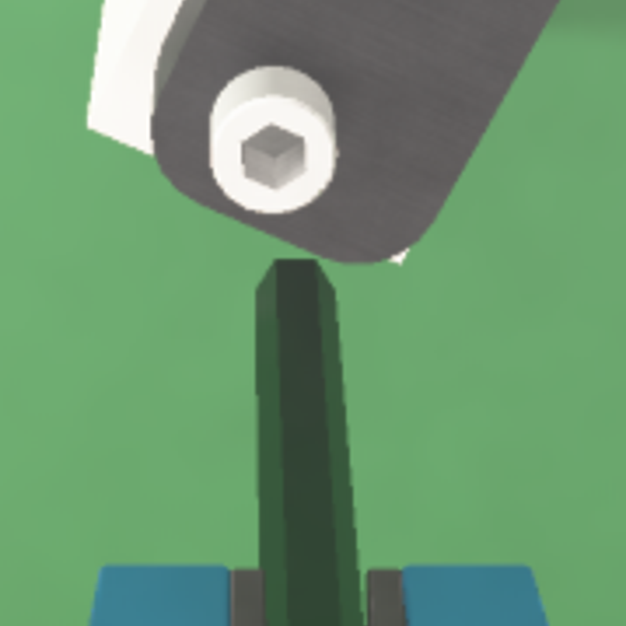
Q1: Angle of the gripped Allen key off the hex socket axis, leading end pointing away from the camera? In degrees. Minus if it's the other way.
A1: 0

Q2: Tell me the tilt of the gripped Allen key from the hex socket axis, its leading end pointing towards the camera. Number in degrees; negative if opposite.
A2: 0

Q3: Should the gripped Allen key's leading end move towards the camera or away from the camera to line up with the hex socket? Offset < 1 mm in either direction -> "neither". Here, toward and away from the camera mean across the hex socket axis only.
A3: away

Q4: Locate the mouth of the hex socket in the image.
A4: (273, 157)

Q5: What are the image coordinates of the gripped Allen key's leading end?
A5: (295, 288)

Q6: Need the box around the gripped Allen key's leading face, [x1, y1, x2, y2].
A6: [262, 261, 327, 315]

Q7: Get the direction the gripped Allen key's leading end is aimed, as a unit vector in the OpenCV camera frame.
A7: [0.00, -0.50, 0.87]

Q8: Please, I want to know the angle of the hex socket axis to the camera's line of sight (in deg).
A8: 23°

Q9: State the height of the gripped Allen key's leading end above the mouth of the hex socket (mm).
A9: 33.8 mm

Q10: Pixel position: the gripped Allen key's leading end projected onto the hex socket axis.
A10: (279, 307)

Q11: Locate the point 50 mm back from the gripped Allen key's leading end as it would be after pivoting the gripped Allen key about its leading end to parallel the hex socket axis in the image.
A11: (311, 605)

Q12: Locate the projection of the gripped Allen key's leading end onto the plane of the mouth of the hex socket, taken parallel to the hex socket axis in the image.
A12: (287, 140)
